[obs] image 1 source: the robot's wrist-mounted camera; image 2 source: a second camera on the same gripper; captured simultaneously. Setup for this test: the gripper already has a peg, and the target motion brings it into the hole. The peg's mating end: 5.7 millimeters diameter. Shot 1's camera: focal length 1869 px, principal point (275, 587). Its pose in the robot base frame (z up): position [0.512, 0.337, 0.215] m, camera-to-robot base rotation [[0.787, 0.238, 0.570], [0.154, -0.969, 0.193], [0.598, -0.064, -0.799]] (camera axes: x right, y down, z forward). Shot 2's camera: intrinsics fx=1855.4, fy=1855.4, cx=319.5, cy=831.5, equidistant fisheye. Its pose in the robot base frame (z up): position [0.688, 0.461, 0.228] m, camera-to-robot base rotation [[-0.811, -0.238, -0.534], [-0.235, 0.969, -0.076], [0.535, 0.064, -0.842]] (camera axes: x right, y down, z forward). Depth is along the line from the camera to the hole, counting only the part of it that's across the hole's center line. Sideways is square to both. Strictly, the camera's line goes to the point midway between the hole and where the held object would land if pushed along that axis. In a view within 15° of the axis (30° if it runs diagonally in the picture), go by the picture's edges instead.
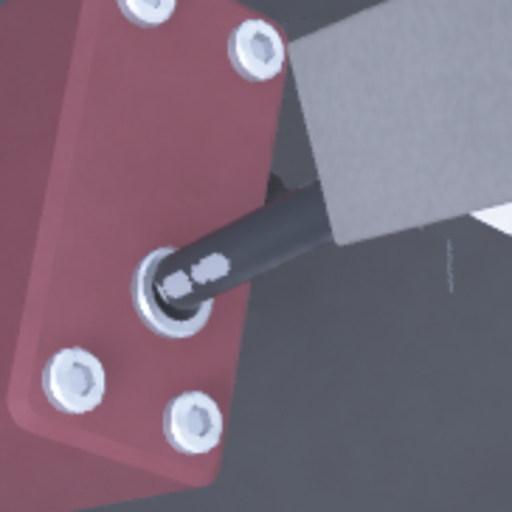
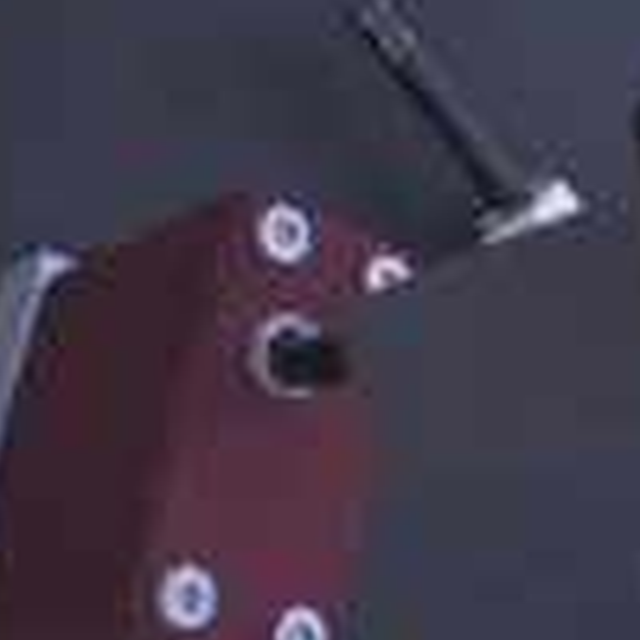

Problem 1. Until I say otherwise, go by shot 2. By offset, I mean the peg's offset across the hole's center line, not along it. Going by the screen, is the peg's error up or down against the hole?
The error is down on the screen.

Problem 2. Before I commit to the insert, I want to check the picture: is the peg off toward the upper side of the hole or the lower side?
It's off toward the lower side in the picture.

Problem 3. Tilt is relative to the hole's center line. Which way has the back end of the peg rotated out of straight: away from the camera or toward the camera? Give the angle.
Toward the camera, 6°

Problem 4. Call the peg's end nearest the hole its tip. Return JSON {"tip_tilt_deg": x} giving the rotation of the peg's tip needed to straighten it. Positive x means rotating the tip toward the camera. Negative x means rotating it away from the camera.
{"tip_tilt_deg": 6}
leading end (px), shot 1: (178, 282)
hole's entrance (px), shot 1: (178, 291)
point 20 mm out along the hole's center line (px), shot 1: (302, 248)
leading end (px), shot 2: (297, 361)
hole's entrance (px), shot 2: (292, 354)
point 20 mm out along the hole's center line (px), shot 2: (402, 323)
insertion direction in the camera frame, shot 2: [-0.54, -0.06, 0.84]
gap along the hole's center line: 0.5 mm
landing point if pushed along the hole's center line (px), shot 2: (294, 362)
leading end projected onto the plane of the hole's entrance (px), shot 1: (175, 283)

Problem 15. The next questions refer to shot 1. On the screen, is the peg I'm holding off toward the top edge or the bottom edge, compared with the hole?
top

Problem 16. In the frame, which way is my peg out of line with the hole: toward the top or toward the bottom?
top

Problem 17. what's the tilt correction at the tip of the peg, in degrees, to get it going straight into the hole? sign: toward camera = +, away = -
-6°
